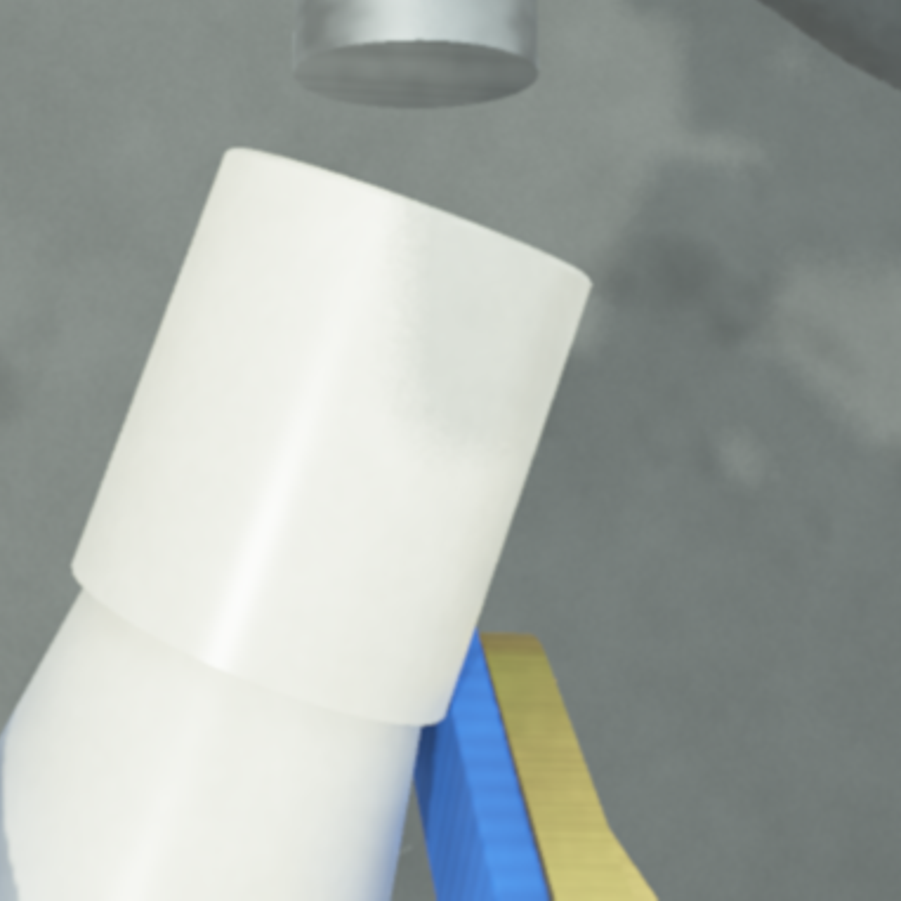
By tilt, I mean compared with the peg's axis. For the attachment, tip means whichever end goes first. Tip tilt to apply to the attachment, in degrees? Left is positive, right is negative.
+19.6°

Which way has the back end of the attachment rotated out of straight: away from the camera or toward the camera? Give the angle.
Away from the camera, 7.2°

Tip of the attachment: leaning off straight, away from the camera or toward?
Toward

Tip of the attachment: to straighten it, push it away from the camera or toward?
Away

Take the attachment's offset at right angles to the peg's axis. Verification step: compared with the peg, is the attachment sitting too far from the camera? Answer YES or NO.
YES

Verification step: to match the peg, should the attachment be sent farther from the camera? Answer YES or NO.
NO
